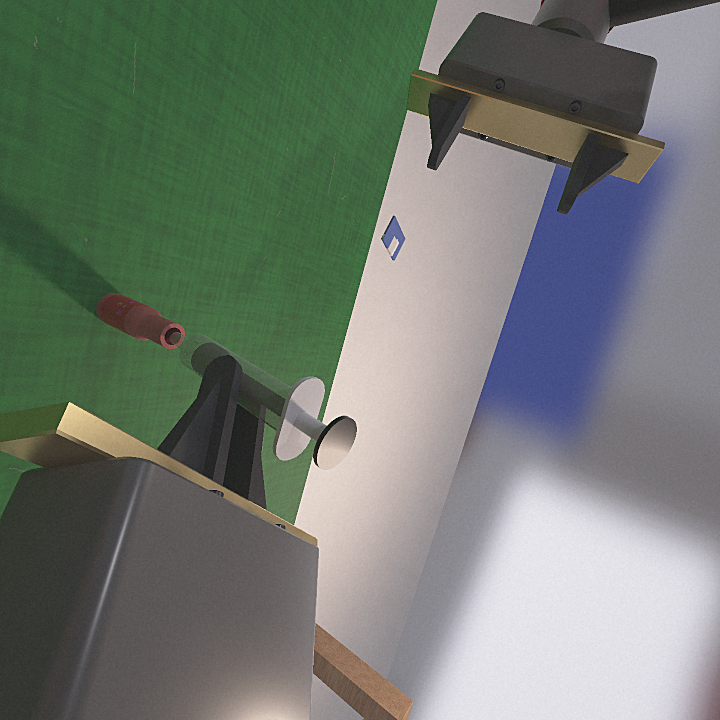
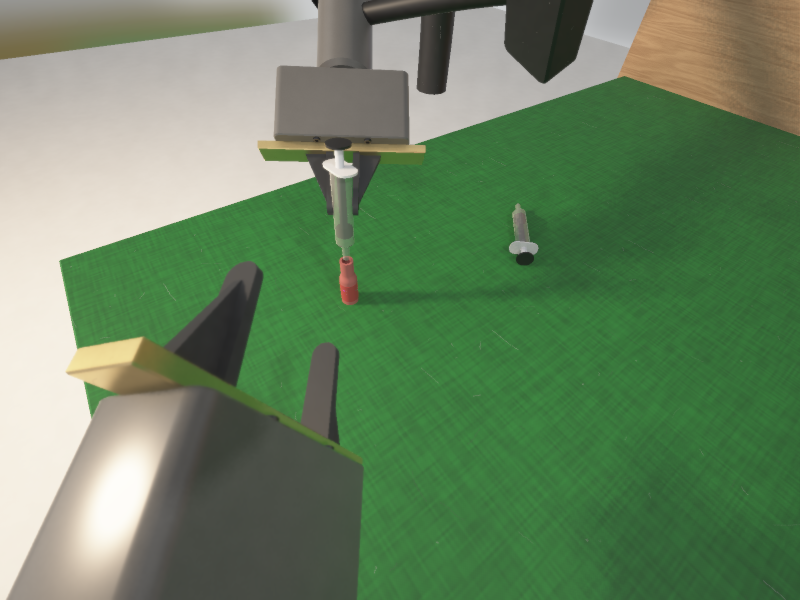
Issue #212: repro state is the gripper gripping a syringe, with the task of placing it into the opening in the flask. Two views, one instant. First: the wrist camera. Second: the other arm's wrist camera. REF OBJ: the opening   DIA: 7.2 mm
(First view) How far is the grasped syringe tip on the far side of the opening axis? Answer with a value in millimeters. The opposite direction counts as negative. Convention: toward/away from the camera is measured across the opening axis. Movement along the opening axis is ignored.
0
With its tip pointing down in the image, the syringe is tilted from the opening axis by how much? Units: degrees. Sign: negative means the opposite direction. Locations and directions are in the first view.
-5.2
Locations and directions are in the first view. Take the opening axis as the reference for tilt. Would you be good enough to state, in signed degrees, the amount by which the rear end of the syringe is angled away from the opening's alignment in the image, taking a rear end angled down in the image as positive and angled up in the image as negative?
+5.2°
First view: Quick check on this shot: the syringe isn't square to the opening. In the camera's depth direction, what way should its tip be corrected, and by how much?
Toward the camera, 2.4°
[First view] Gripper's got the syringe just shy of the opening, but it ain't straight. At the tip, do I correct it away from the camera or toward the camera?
Toward
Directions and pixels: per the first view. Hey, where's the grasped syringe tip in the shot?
x=175, y=337
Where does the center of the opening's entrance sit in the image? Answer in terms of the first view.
x=173, y=336
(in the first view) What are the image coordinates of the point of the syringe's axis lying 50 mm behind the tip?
x=255, y=389
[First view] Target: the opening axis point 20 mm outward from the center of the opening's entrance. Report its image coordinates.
x=205, y=351
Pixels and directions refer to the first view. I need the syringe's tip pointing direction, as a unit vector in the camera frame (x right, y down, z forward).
[-0.76, -0.37, 0.54]
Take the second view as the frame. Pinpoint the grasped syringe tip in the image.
x=346, y=258
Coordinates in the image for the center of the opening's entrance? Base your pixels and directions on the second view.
x=346, y=260
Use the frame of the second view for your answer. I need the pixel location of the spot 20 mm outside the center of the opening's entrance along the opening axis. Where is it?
x=344, y=240
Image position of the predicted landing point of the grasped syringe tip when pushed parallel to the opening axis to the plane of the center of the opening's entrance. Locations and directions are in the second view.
x=346, y=260
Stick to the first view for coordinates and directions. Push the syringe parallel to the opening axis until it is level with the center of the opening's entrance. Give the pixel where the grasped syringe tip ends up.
x=172, y=336
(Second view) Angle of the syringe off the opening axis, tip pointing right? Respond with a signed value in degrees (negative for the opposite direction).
-1.6
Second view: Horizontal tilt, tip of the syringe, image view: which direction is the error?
Left
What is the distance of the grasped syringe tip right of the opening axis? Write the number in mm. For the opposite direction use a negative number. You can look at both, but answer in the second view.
0
